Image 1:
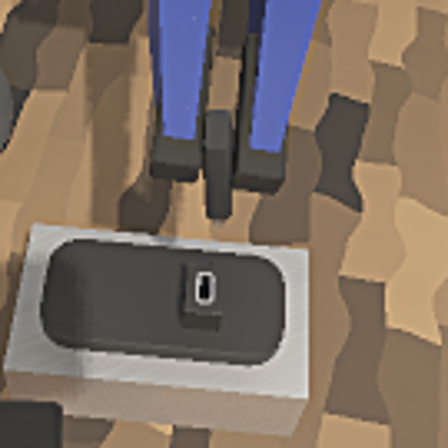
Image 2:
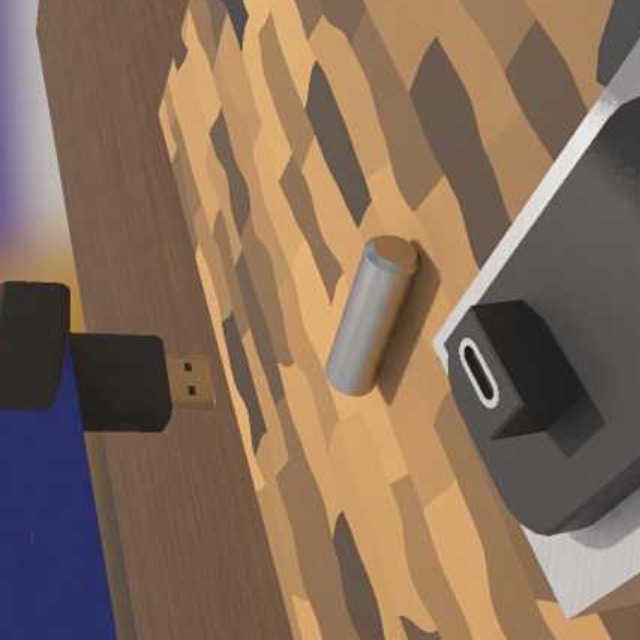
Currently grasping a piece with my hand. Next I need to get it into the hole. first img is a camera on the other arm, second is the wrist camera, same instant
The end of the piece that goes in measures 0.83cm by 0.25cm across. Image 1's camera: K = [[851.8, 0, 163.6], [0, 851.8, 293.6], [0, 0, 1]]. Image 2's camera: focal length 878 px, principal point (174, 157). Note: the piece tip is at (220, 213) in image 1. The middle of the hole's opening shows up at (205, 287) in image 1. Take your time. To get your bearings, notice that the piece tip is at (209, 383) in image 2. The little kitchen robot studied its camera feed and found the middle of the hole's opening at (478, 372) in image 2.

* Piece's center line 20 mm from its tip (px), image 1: (218, 166)
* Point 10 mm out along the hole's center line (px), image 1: (208, 268)
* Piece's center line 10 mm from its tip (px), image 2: (141, 382)
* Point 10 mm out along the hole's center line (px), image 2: (419, 381)
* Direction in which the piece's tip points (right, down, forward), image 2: [0.95, 0.09, 0.29]
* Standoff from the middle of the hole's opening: 41 mm
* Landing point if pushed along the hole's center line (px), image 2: (465, 349)
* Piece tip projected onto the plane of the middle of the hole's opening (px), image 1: (205, 300)

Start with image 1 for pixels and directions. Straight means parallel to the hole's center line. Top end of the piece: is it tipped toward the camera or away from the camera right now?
toward

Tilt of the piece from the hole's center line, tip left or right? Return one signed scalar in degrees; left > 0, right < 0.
-6

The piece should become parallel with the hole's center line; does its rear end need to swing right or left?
Right

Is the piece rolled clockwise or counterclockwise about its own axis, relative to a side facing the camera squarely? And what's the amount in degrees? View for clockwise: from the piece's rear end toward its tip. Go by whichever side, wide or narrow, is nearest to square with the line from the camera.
Unclear from this view: somewhere between 20° clockwise and 12° counterclockwise. A closer look or another angle would help.

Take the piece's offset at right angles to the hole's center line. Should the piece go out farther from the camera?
Yes

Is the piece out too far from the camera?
No

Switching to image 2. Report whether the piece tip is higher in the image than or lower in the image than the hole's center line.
Higher

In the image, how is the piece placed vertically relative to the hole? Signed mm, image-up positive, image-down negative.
+4 mm

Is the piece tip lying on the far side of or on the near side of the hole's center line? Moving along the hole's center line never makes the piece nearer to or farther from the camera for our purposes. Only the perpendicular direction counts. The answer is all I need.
Far side

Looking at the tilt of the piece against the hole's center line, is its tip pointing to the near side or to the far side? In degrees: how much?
3° to the far side

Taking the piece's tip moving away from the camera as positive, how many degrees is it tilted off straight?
3°
